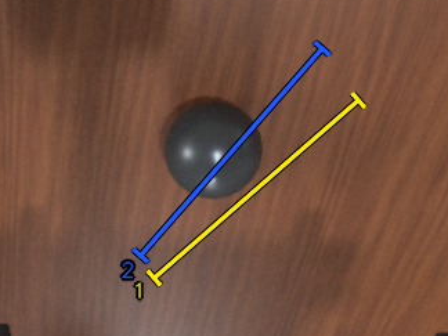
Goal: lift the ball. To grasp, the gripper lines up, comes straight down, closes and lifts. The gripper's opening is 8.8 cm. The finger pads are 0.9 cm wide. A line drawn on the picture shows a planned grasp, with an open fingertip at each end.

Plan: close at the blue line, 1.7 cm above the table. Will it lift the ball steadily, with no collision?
Yes.
